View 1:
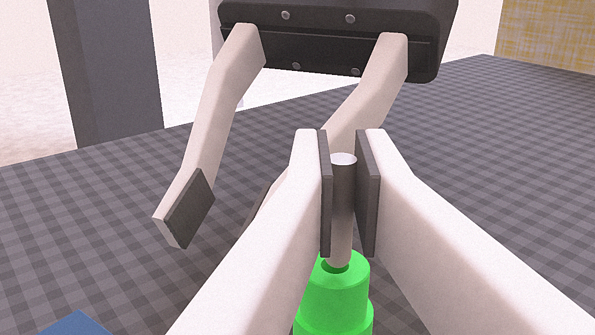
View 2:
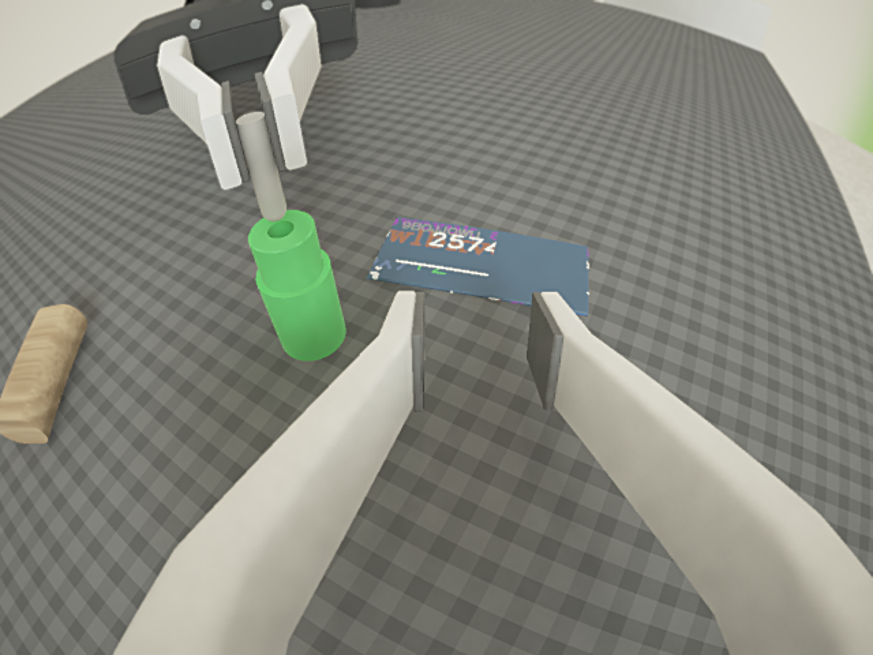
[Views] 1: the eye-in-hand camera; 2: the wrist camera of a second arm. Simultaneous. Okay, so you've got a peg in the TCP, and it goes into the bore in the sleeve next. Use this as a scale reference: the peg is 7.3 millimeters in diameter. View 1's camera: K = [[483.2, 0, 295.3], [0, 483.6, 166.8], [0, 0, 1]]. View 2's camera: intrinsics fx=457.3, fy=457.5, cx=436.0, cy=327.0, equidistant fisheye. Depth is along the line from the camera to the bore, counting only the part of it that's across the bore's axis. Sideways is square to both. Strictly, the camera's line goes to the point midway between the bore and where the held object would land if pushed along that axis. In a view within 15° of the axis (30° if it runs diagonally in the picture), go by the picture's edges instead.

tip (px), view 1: (337, 265)
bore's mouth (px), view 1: (334, 265)
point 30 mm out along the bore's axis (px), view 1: (339, 167)
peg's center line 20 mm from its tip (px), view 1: (340, 200)
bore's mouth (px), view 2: (280, 229)
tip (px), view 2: (276, 218)
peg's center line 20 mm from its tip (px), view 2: (260, 157)
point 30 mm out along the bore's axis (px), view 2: (255, 134)
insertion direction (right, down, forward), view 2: [0.01, 0.64, 0.77]
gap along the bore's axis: 2 mm
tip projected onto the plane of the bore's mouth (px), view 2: (278, 224)
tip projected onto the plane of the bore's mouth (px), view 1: (336, 271)

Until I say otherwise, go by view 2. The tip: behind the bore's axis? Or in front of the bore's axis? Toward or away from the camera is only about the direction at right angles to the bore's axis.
behind

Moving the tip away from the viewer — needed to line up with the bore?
no

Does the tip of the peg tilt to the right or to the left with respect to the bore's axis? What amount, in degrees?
0°

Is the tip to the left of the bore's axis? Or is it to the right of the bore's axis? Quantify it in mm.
0 mm

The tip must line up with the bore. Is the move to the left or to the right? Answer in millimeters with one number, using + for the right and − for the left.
0
